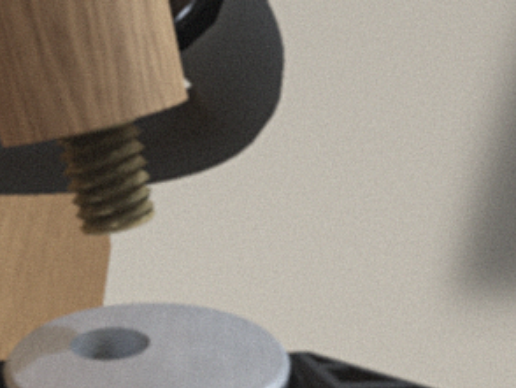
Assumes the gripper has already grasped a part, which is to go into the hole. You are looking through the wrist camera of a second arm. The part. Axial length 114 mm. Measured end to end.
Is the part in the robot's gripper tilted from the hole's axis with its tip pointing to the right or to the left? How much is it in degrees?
right, 11 degrees

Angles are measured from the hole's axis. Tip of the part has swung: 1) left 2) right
2

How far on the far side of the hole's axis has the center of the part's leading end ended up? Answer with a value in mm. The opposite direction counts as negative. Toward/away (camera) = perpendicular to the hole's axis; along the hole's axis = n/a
8.1

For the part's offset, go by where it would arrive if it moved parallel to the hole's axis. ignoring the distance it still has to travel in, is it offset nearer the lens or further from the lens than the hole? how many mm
further from the lens, 8.1 mm

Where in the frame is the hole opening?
[110, 342]

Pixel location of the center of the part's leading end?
[118, 223]

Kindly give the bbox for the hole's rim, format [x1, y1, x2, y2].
[69, 327, 150, 360]

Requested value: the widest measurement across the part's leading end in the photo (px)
72 px

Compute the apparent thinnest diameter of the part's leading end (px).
18 px

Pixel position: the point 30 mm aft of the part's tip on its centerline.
[74, 38]

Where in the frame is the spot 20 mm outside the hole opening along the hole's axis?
[103, 244]

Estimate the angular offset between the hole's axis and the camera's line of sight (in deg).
66 degrees

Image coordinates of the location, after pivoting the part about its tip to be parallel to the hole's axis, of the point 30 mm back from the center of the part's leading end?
[108, 34]

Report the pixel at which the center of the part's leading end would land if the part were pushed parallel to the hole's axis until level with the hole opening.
[123, 327]
